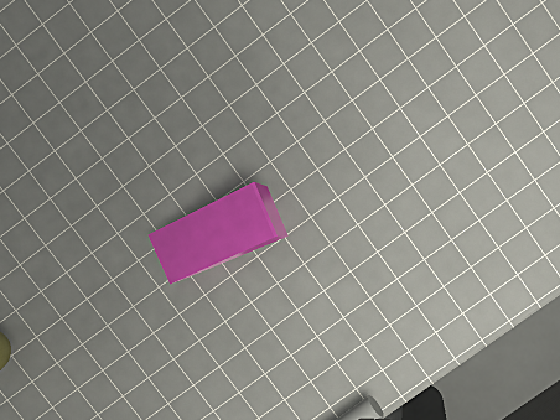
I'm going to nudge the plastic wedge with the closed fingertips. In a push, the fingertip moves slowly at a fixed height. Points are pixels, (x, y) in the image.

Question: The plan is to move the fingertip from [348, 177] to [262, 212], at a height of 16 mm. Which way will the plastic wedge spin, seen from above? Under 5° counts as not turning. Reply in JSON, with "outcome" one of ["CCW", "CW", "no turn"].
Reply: {"outcome": "no turn"}

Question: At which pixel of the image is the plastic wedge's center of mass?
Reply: [229, 228]

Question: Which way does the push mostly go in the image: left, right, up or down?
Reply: left
